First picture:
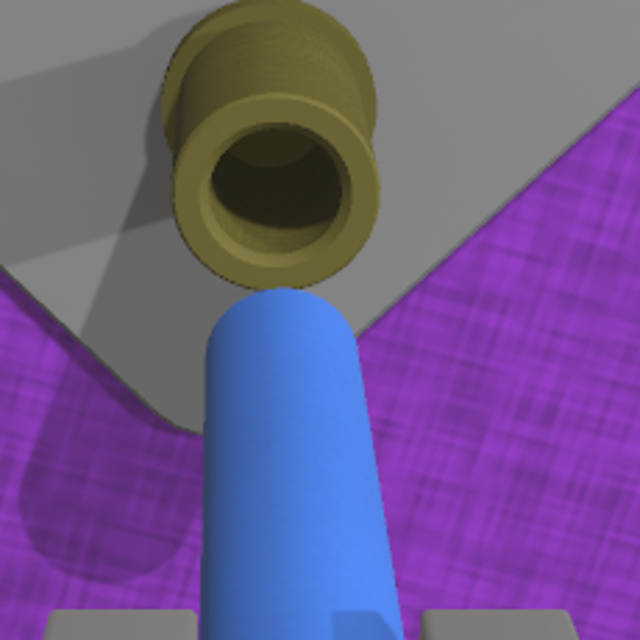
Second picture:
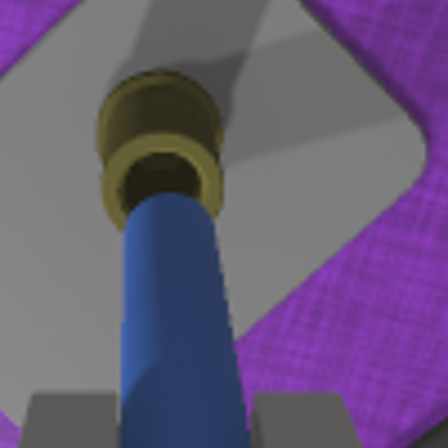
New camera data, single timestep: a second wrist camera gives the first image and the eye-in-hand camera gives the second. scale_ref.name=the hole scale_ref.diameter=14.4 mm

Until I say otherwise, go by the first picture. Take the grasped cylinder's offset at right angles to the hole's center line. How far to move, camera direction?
4.6 mm toward the camera.

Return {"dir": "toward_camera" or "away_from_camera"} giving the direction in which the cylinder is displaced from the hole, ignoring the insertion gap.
{"dir": "away_from_camera"}

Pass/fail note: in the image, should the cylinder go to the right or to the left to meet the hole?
To the right

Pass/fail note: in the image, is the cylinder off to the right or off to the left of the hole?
Off to the left
